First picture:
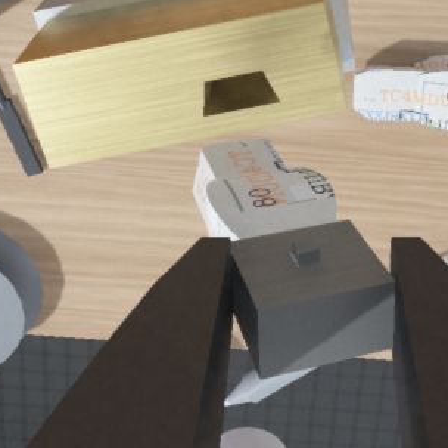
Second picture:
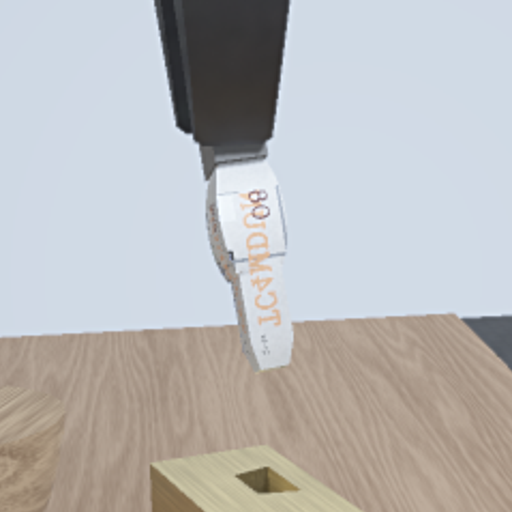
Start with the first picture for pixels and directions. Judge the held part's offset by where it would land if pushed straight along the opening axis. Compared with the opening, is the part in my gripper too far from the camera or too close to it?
It's too far from the camera.
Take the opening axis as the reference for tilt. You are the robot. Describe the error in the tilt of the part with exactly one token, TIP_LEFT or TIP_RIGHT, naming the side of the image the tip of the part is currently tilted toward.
TIP_LEFT
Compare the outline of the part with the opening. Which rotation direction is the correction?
Counterclockwise
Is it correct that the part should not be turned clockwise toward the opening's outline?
Yes
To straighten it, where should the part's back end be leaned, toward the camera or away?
It should be leaned away from the camera.
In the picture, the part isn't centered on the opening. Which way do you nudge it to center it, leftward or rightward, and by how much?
Leftward, 0.7 mm
